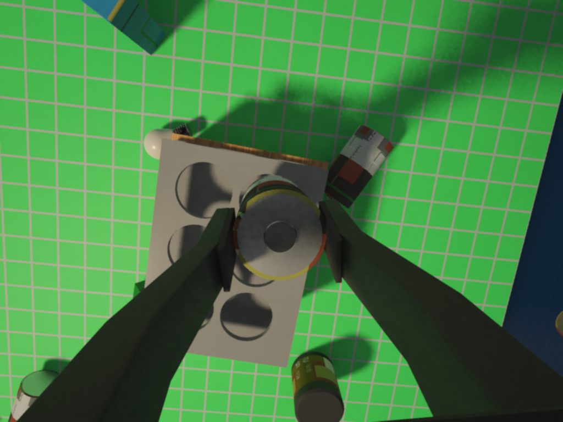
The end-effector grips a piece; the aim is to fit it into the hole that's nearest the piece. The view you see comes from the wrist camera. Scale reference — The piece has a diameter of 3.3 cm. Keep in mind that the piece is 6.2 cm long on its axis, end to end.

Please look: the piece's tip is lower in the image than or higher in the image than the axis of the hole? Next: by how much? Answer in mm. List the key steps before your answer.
Tip at [273, 206], hole at [267, 202]
Gap along the axis ≈ 18.9 mm
Pushed straight in, it lands at [273, 200]
Its miss has a component of 1.5 px up in the image
Scale that way ≈ 1.67 px/mm
Offset = 1.5 / 1.67 = 0.9 mm
So: higher, 0.9 mm
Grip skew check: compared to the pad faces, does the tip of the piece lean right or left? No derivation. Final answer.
left
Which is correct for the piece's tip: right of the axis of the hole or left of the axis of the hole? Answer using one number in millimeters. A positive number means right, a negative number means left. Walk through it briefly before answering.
Tip at [273, 206], hole at [267, 202]
Gap along the axis ≈ 18.9 mm
Pushed straight in, it lands at [273, 200]
Its miss has a component of 5.9 px right
Scale that way ≈ 1.69 px/mm
Offset = 5.9 / 1.69 = 3.5 mm
So: 3.5
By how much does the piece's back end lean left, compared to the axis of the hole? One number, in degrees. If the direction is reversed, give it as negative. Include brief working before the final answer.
Tip at [273, 206]
50 mm back along its center line: [278, 228]
If it were straight, that would be at [273, 228]
The difference has a component of 5.1 px right
At about 2.62 px/mm, that's 5.1 / 2.62 = 1.9 mm
Its back end leans asin(1.9 / 50) = 2° that way, so its tip points left
So: -2
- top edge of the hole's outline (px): [266, 173]
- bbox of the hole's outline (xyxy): [238, 173, 295, 229]
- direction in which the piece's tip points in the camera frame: [-0.07, -0.19, 0.98]
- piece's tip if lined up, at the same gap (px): [266, 207]
